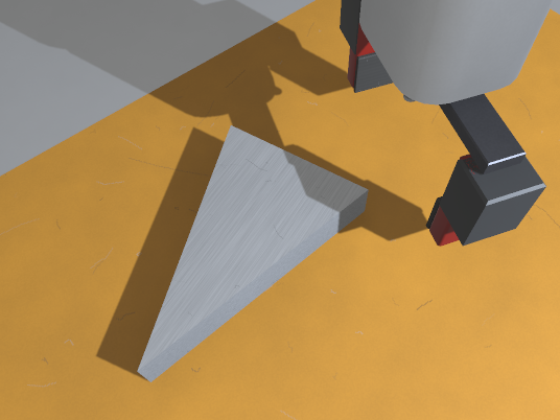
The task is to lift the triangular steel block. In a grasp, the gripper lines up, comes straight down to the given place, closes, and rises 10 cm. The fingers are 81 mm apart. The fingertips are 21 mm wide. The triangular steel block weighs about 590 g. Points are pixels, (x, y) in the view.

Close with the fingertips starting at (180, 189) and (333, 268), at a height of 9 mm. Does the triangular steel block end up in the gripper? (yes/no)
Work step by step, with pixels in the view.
Way in: clear.
The fingers overlap it by 9 mm from their tips.
Width at the pads: 55 mm
Once gripped, the pads press on it about 20° from head-on.
Weight: about 590 g
Center of mass: (253, 227), 1 mm horizontally from the middle of where it's gripped
The pads can hold that.
Answer: yes
